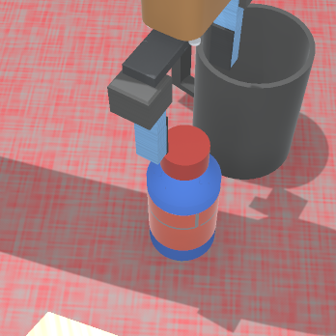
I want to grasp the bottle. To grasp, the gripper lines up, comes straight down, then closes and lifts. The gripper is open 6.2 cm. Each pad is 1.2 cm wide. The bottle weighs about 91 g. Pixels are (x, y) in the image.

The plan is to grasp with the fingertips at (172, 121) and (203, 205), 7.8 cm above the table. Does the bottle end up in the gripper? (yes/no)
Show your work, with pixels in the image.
Way in: clear.
The fingers overlap it by 2.0 cm from their tips.
Width at the pads: 3.1 cm
Once gripped, the pads press on it about 30° from head-on.
Weight: about 91 g
Center of mass: (183, 198), 0.3 cm horizontally from the middle of where it's gripped
The pads can hold that.
Answer: yes
